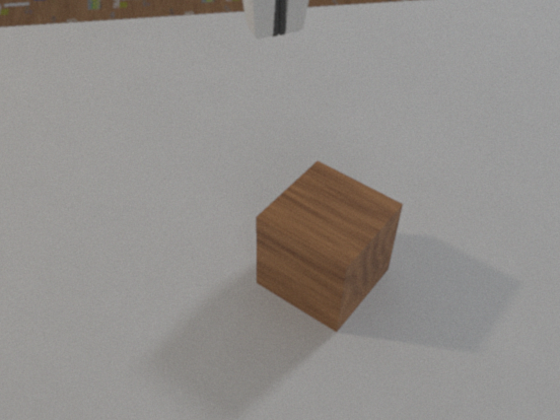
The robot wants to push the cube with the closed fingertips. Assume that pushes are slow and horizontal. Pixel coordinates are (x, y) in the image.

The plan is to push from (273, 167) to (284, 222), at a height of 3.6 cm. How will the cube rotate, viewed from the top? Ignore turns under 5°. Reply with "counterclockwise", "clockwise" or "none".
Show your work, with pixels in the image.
In the image, it goes mostly down.
The center of mass is at (326, 245). Projected to the push's height, it's at (328, 226).
The push's line passes left of the center of mass.
Pushing down, left of the center of mass, turns it counterclockwise.
Answer: counterclockwise
